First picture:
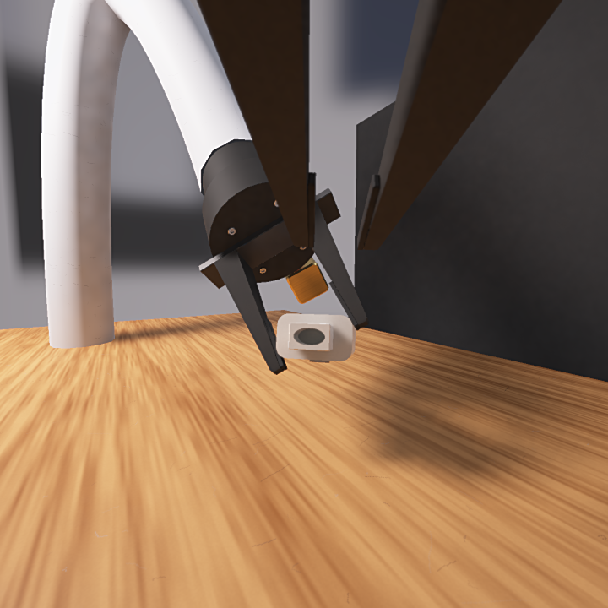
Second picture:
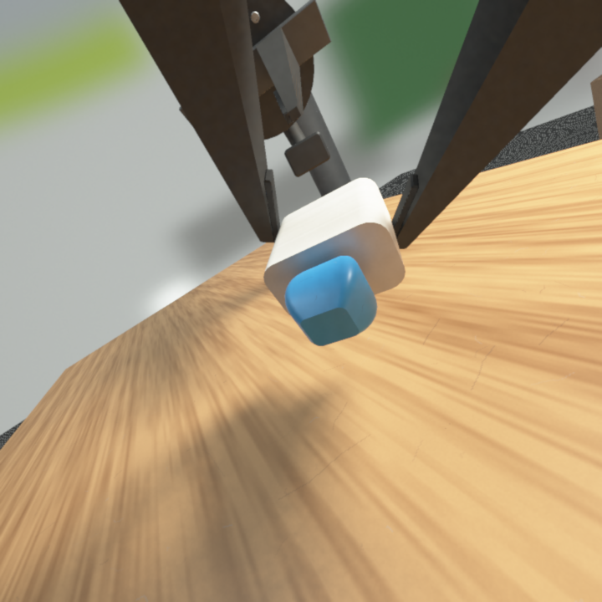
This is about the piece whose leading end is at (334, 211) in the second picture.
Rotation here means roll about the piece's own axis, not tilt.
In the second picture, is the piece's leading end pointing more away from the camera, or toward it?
away

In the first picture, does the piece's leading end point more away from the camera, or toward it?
toward

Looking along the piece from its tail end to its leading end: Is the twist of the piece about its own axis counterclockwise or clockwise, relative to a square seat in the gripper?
counterclockwise
